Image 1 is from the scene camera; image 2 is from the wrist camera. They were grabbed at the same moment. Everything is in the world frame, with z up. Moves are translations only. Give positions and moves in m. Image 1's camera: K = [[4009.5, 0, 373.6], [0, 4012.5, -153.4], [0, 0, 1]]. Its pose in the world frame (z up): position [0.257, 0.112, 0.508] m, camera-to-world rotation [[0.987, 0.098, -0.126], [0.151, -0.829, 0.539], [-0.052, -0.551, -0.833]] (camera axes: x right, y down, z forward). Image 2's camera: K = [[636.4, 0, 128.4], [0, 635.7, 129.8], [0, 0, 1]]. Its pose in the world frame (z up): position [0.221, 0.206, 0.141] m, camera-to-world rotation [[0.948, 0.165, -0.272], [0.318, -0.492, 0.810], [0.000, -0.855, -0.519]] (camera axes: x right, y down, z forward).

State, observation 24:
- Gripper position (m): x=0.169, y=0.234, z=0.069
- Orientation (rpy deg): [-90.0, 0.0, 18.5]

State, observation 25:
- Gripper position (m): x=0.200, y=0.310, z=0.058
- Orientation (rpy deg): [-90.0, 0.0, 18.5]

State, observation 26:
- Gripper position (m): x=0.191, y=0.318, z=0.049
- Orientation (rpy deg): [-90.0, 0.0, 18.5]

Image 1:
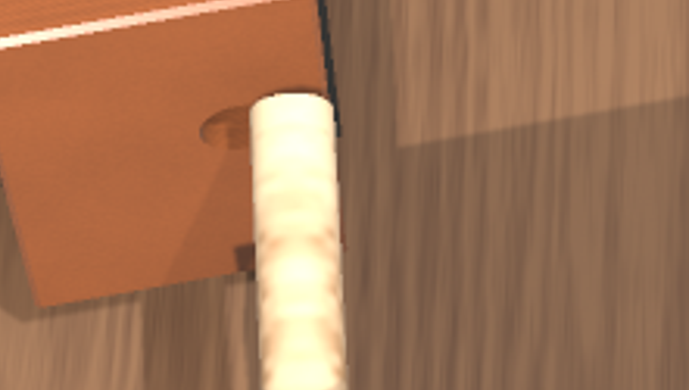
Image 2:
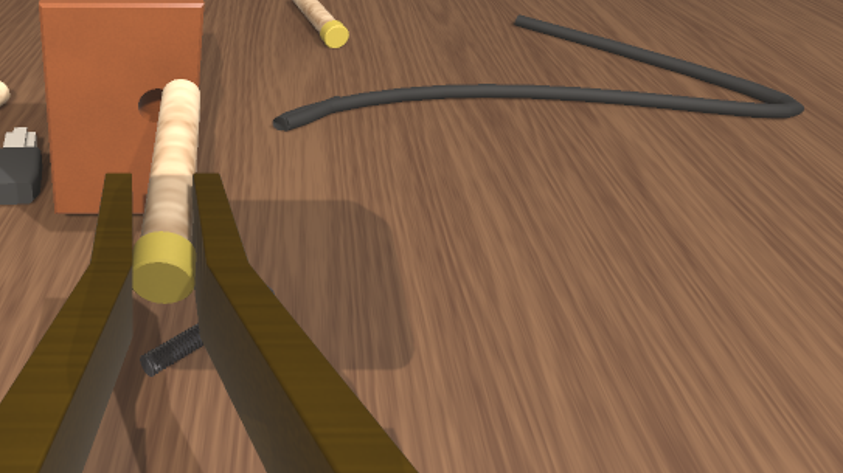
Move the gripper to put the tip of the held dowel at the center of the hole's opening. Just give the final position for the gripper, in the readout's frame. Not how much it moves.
x=0.184, y=0.317, z=0.045
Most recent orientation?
[-90.0, 0.0, 18.5]
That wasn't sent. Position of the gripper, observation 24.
x=0.169, y=0.234, z=0.069
